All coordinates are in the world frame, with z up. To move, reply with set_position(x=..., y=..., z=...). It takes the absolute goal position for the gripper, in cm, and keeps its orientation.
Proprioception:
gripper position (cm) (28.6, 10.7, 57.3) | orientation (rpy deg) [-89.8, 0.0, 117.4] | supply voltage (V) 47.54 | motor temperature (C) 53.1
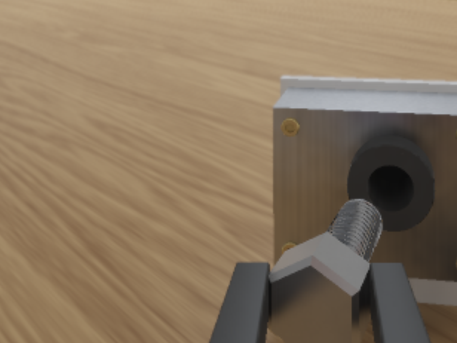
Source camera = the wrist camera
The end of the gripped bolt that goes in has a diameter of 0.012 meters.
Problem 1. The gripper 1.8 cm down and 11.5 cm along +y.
set_position(x=28.6, y=22.2, z=55.5)
